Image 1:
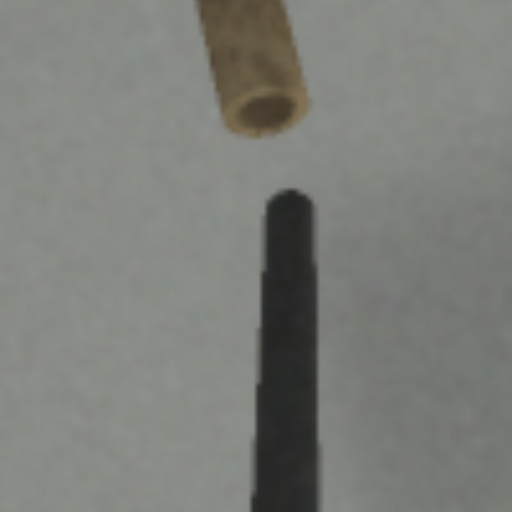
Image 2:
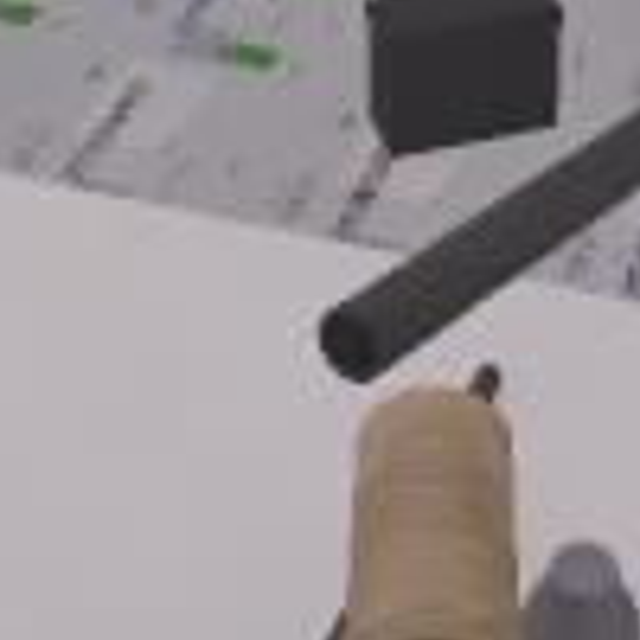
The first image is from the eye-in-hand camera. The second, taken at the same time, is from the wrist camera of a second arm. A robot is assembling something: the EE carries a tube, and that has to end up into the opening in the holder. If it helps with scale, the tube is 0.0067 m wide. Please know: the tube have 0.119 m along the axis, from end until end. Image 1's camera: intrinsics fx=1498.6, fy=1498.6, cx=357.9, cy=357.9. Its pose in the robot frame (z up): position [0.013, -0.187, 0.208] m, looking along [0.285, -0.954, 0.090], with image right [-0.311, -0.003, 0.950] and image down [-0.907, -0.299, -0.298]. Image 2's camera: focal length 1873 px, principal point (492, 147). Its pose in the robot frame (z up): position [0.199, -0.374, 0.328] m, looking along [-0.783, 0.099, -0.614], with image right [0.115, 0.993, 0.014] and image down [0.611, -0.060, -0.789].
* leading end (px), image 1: (290, 212)
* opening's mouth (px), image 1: (266, 112)
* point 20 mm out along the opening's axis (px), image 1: (297, 243)
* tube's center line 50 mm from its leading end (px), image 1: (286, 433)
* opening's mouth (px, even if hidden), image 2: (434, 446)
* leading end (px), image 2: (350, 345)
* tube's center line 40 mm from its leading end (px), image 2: (599, 176)
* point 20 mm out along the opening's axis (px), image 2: (437, 285)
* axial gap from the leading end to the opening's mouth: 11.6 mm
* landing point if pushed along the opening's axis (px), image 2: (343, 443)
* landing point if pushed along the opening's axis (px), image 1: (272, 139)

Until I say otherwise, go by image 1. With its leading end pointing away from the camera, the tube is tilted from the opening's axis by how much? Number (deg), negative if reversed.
34

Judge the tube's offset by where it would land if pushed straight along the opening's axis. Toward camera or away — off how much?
6.8 mm away from the camera.

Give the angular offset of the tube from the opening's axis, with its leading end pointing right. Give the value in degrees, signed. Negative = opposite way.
7
